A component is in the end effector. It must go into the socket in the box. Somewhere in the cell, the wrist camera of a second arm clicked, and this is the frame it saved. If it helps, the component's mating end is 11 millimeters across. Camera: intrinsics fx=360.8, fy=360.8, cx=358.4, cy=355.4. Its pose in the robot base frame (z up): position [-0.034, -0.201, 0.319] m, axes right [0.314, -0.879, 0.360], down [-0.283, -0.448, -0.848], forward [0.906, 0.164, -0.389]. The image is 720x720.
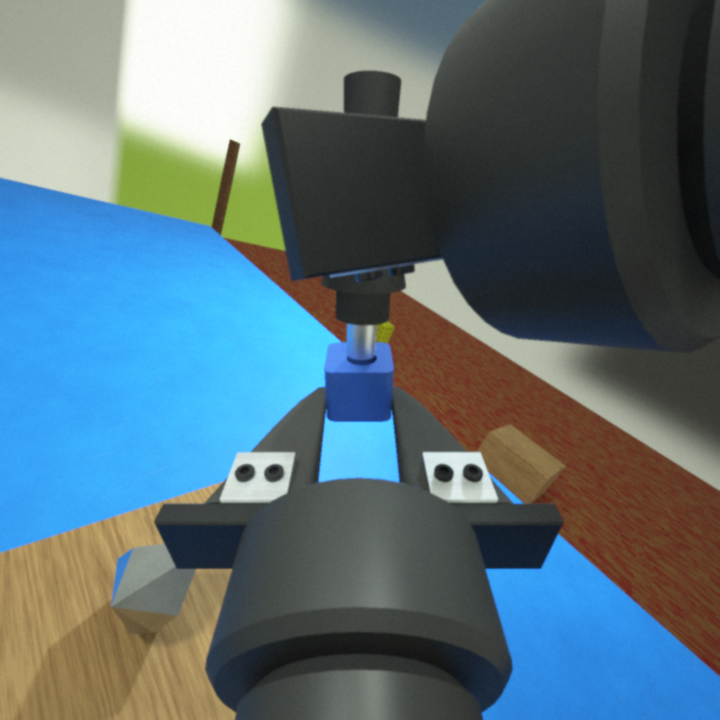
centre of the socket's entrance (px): (361, 357)
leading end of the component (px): (360, 354)
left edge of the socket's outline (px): (346, 357)
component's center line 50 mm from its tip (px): (366, 216)
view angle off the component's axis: 67°
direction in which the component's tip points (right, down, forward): [-0.04, 0.92, 0.39]
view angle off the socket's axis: 62°
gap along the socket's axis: 1 mm
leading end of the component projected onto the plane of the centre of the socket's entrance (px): (360, 357)
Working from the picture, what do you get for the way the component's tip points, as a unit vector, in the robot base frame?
[0.08, -0.32, -0.95]
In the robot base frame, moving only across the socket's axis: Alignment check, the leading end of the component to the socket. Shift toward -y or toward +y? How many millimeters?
0 mm
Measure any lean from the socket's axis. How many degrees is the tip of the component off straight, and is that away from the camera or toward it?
5°, toward the camera
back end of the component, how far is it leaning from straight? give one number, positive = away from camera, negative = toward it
+5°
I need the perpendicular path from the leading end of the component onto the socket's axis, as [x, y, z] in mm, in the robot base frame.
[0.2, -0.4, 0.2]
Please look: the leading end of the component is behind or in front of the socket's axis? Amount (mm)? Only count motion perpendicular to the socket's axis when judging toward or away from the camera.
0 mm
